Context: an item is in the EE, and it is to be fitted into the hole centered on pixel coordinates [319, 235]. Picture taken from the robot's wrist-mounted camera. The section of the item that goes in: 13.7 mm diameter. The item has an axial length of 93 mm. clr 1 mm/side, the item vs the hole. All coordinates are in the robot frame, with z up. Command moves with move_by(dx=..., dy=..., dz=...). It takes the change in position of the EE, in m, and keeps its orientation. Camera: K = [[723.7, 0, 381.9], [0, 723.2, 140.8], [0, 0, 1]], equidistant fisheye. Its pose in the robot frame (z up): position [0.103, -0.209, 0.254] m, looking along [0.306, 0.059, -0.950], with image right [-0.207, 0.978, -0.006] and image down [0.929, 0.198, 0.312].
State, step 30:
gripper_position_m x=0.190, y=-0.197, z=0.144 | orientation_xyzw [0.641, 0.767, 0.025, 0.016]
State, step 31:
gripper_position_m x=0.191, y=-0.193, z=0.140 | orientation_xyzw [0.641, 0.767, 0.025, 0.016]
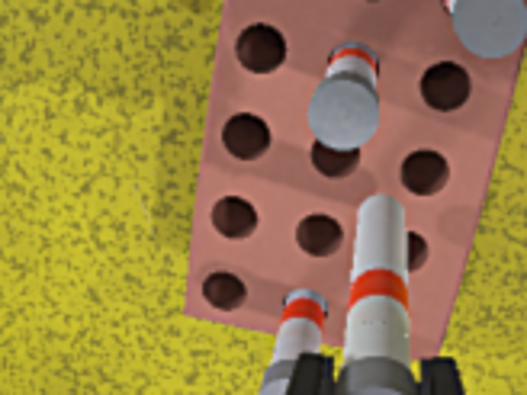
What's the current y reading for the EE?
-0.193
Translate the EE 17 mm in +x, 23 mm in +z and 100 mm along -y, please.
move_by(dx=0.017, dy=-0.100, dz=0.023)
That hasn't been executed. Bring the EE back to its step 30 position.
move_by(dx=-0.001, dy=-0.004, dz=0.004)
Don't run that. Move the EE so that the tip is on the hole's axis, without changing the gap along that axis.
move_by(dx=0.018, dy=-0.017, dz=0.000)
